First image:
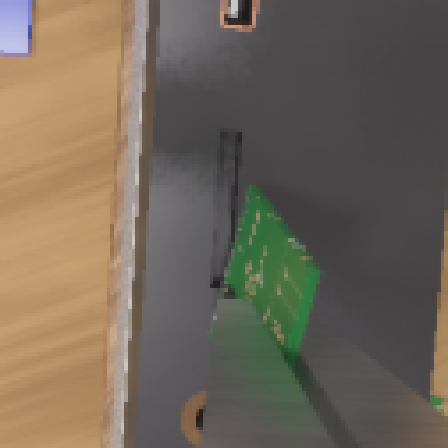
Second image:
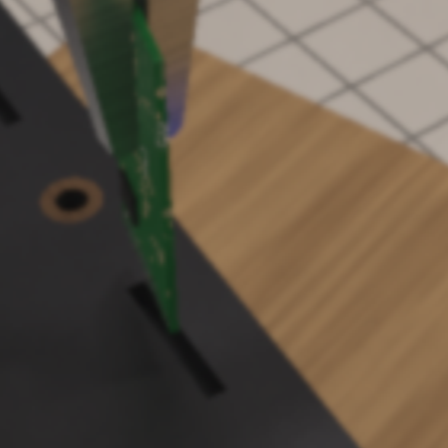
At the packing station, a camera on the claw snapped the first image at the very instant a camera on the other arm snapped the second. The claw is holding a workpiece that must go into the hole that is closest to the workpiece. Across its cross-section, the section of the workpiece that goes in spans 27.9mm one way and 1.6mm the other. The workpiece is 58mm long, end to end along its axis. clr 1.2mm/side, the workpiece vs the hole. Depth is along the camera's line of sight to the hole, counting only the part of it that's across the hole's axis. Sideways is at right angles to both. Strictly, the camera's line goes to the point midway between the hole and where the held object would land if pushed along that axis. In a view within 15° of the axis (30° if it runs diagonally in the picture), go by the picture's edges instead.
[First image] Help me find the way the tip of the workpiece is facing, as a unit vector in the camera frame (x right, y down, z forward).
[-0.01, -0.09, 1.00]
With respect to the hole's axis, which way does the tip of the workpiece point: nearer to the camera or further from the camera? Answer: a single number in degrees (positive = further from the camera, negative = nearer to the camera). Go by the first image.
1.2
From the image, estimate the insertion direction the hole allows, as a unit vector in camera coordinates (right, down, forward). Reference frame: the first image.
[-0.02, -0.11, 0.99]
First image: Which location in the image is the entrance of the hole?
(225, 210)
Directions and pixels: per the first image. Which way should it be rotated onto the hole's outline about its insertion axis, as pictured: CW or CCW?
CCW
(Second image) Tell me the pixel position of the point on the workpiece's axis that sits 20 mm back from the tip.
(144, 190)
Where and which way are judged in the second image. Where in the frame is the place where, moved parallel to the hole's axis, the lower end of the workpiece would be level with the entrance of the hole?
(154, 314)
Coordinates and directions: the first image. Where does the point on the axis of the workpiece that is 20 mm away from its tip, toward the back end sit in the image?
(247, 291)
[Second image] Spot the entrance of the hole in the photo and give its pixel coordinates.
(175, 337)
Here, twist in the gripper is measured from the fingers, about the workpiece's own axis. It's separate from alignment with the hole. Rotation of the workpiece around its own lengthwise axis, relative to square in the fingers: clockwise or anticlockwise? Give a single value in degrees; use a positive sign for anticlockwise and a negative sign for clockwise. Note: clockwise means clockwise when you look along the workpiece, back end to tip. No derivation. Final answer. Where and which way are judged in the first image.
-11.4
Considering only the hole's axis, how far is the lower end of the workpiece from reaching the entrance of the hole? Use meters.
0.0102 m
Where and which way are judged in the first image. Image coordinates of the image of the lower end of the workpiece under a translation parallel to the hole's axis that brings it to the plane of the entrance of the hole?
(226, 246)
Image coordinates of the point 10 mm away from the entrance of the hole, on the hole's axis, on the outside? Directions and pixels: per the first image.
(232, 222)
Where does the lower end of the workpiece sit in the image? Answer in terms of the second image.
(150, 274)
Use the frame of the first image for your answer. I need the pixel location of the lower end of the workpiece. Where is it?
(232, 261)
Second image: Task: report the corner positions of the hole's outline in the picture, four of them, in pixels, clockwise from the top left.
(125, 288), (144, 280), (227, 389), (207, 399)
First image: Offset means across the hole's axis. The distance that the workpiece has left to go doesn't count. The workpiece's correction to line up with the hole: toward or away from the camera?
Toward
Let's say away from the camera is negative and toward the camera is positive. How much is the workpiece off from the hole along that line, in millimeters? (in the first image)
-6.3 mm
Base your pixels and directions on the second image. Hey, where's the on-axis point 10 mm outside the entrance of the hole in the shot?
(172, 298)
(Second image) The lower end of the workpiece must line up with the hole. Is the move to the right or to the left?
right
